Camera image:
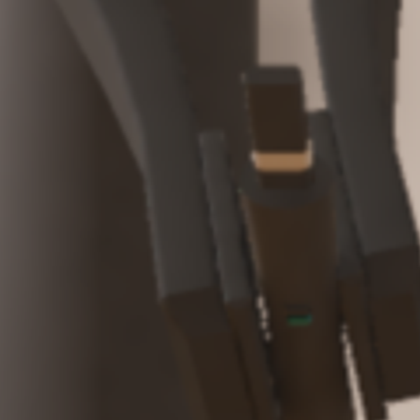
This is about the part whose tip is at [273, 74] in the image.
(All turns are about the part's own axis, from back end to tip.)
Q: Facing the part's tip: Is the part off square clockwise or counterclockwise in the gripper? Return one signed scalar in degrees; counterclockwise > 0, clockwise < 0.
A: -11
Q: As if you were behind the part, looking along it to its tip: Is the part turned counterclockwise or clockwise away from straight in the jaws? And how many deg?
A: 11° counterclockwise
